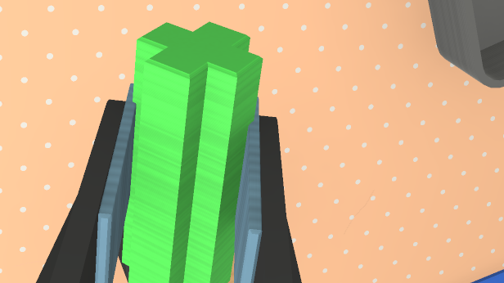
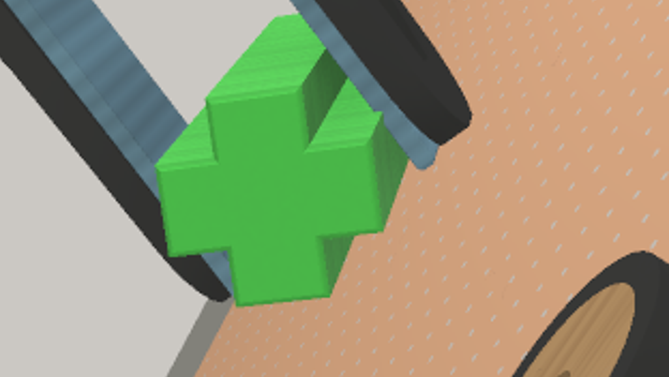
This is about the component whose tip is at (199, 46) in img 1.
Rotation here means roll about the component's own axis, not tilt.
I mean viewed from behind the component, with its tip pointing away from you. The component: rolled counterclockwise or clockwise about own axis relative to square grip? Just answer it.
counterclockwise

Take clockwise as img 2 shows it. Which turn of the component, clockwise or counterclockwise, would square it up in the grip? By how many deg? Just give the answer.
counterclockwise, 29.2°

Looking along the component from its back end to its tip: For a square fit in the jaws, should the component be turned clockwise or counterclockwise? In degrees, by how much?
clockwise, 29.2°

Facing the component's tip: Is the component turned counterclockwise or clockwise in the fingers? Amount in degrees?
clockwise, 29.2°
